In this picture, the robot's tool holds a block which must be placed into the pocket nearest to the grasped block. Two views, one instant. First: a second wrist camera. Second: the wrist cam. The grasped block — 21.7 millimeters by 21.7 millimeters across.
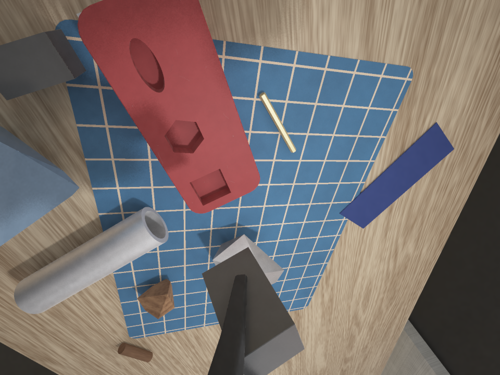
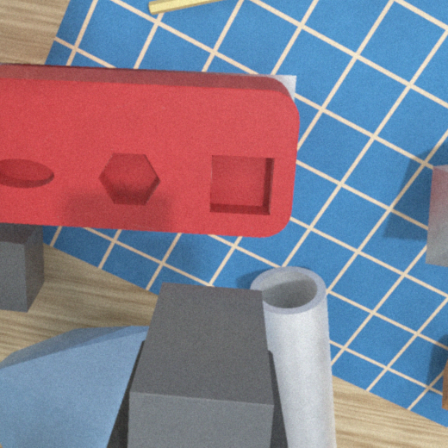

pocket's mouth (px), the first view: (211, 187)
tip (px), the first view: (233, 273)
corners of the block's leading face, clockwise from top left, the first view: (201, 273), (248, 246), (260, 274), (220, 298)
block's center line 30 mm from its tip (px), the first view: (264, 338)
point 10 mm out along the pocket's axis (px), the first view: (214, 195)
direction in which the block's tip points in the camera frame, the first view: [-0.41, -0.48, 0.78]
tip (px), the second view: (208, 330)
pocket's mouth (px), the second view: (241, 185)
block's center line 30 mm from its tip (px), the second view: (199, 431)
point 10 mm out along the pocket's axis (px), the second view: (241, 196)
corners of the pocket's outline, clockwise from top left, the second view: (211, 154), (274, 158), (270, 215), (209, 212)
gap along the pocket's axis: 80 mm
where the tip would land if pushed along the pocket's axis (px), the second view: (219, 193)
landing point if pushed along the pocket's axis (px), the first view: (202, 181)
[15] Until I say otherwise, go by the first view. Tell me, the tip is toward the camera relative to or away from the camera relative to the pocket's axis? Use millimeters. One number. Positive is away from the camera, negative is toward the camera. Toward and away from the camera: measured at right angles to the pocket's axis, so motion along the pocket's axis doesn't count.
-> -7
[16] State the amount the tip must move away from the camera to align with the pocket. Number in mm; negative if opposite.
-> 7
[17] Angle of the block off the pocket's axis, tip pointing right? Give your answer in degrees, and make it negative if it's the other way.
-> -6
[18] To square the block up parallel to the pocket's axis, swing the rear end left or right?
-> left
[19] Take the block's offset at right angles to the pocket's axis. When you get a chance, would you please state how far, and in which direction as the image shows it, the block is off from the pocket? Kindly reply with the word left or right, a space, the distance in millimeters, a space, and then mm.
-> left 4 mm
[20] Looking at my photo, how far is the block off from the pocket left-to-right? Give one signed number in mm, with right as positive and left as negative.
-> -4 mm
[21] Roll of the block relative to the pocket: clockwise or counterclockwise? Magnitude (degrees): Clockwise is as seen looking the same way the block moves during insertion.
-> clockwise, 1°
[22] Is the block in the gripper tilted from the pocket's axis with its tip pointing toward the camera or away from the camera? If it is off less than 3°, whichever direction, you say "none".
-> none
